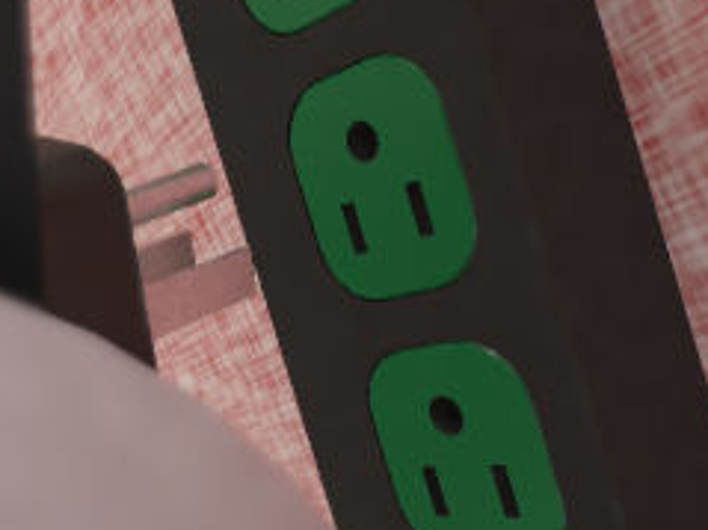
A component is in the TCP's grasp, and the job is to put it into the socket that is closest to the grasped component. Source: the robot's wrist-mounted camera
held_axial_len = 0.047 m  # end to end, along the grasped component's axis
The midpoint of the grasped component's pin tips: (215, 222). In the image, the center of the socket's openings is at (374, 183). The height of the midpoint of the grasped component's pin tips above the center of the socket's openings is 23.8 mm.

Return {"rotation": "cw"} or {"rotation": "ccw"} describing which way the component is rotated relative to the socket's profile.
{"rotation": "cw"}
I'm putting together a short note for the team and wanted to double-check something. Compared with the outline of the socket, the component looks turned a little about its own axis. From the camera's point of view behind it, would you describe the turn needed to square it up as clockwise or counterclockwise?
Counterclockwise
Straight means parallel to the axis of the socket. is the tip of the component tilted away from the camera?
no
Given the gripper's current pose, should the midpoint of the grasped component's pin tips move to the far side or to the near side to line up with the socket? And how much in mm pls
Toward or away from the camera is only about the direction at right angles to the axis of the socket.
5.6 mm to the near side
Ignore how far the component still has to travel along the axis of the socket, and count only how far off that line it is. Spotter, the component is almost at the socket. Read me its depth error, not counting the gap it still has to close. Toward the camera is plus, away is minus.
-5.6 mm
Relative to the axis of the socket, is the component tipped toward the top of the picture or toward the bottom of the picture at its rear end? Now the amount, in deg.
4° down
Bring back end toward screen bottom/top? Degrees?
Toward screen top, 4°
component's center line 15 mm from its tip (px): (120, 260)
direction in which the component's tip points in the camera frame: [0.80, -0.35, 0.48]
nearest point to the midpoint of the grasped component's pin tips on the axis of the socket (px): (244, 222)
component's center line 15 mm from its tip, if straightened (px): (121, 250)
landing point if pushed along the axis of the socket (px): (344, 184)
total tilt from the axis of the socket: 6°
